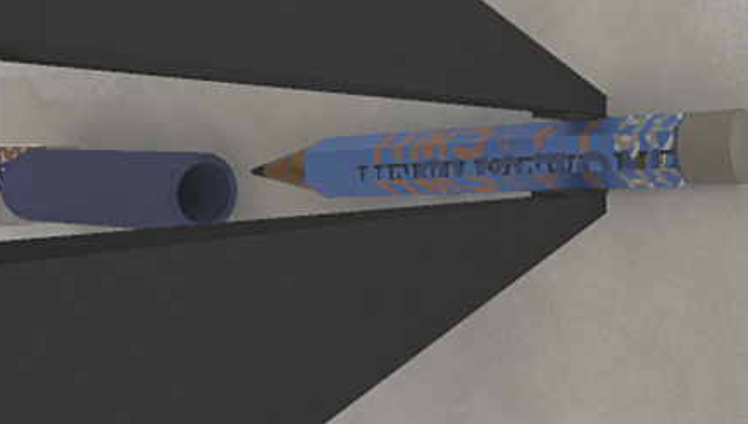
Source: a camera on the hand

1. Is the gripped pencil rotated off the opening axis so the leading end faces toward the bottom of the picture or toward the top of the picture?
Down
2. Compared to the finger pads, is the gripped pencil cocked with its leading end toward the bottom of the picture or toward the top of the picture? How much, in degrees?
Down, 3 degrees
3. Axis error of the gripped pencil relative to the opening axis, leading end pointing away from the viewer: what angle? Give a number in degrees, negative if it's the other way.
1
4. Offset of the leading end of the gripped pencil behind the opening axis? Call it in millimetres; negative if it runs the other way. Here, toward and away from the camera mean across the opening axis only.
3.3
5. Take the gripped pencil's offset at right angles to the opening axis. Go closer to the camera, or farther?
Closer.
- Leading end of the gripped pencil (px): x=253, y=171
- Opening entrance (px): x=204, y=192
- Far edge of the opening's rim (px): x=230, y=193
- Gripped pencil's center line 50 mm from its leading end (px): x=468, y=160
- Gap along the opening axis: 8.4 mm
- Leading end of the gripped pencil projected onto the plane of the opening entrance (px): x=221, y=170
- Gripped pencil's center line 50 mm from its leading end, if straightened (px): x=470, y=178
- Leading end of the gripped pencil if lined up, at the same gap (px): x=236, y=194
